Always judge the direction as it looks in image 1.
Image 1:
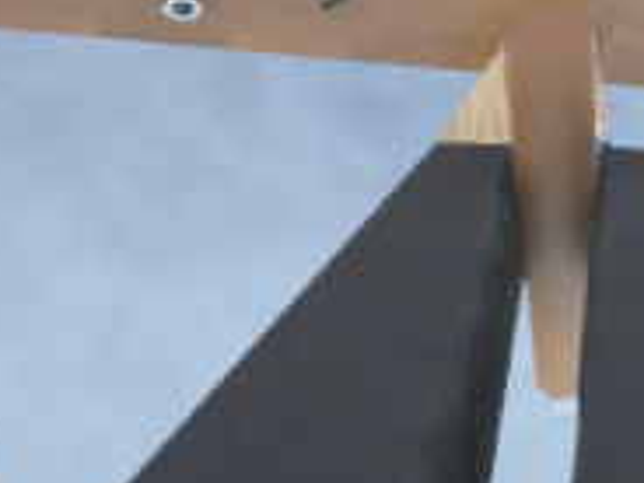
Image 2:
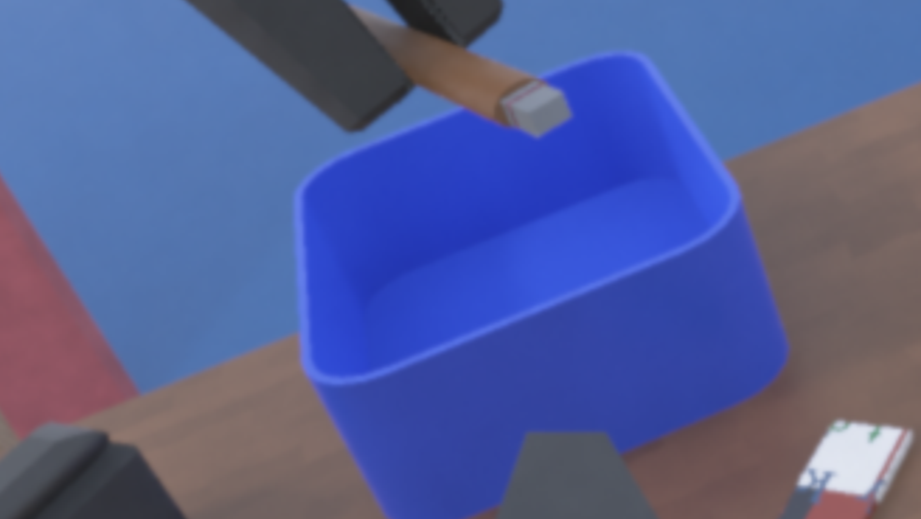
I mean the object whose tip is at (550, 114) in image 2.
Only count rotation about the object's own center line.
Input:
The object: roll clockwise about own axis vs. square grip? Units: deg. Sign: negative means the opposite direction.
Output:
-10
